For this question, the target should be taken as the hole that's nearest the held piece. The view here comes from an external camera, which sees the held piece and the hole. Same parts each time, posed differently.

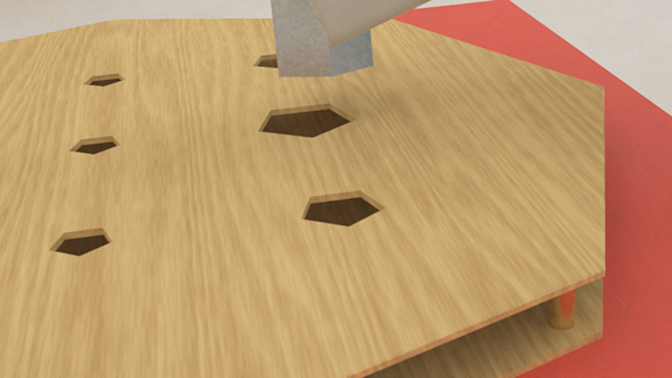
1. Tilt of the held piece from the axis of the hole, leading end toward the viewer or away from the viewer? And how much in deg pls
8° toward
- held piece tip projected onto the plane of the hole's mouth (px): (327, 116)

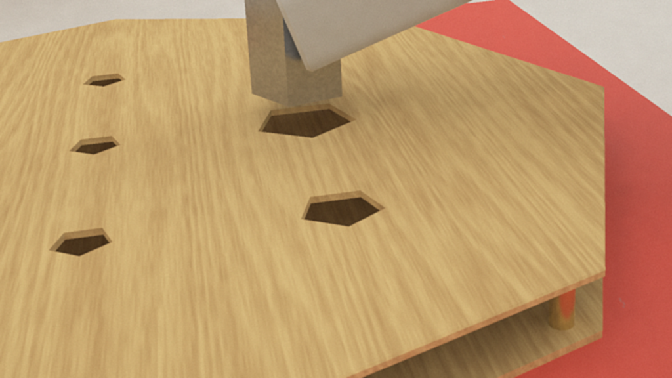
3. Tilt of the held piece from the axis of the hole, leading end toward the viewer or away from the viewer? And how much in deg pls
1° away
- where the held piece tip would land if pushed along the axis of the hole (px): (302, 112)

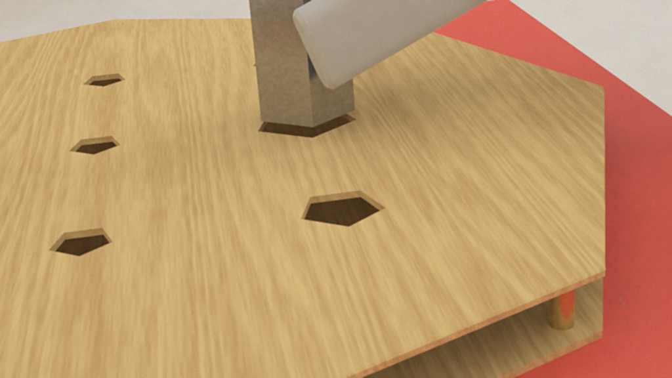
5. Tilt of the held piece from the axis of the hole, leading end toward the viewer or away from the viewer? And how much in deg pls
0°
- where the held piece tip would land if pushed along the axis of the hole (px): (307, 119)

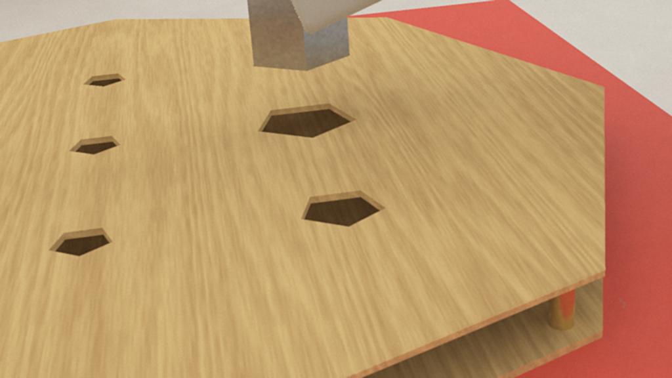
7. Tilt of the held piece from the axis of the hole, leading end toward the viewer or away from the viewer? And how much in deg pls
0°
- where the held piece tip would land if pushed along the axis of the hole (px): (305, 120)

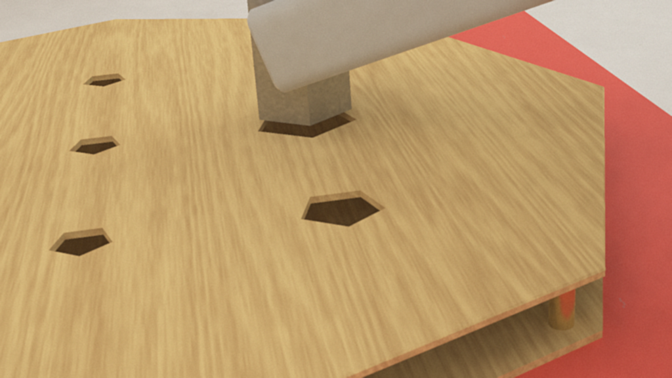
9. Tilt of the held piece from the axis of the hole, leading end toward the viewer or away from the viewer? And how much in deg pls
0°
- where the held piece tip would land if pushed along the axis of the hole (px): (304, 115)
